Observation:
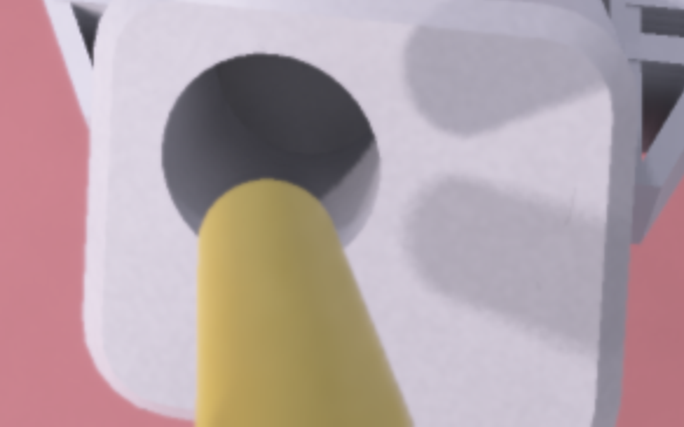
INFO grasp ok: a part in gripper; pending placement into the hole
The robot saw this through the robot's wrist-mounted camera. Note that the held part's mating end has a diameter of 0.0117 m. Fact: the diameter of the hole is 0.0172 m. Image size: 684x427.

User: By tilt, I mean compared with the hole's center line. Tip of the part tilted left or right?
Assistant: Left
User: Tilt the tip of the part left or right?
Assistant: Right
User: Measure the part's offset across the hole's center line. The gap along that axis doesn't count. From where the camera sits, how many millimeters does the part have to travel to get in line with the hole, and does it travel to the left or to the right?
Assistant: 2 mm, to the left
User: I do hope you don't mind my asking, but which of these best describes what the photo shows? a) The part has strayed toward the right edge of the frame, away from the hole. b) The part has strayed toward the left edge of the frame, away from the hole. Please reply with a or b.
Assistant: a
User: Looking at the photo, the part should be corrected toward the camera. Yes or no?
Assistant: No
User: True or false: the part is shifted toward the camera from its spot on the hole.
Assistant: True
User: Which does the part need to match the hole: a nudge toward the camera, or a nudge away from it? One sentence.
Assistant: It needs a nudge away from the camera.
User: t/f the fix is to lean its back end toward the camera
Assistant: false
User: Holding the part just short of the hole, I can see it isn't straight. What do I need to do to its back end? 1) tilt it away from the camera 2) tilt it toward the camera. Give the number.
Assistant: 1
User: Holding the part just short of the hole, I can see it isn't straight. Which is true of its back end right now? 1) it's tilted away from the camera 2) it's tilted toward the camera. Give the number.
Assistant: 2
